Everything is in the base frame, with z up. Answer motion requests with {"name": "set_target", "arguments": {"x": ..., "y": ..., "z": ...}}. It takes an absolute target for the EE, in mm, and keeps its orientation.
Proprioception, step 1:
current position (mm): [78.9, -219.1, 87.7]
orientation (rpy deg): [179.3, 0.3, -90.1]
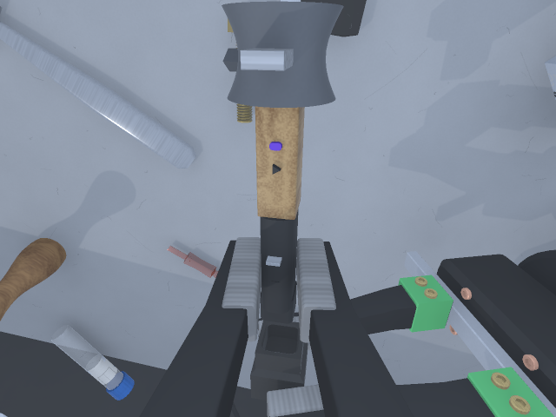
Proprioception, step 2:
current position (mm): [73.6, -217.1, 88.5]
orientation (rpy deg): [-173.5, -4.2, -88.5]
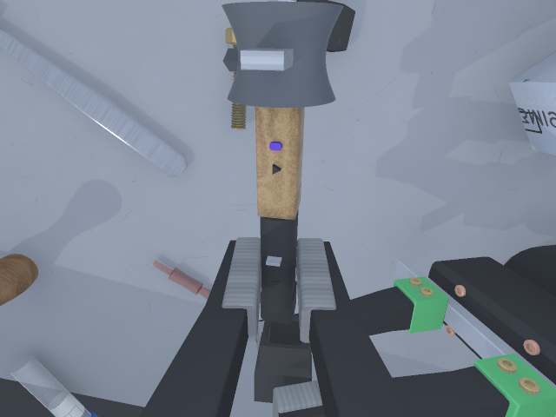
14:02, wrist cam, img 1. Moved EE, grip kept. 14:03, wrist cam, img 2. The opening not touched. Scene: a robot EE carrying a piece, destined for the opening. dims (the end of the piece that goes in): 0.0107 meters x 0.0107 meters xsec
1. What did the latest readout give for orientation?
[-173.5, -4.2, -88.5]
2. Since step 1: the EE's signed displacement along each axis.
[-5.3, 2.0, 0.8]
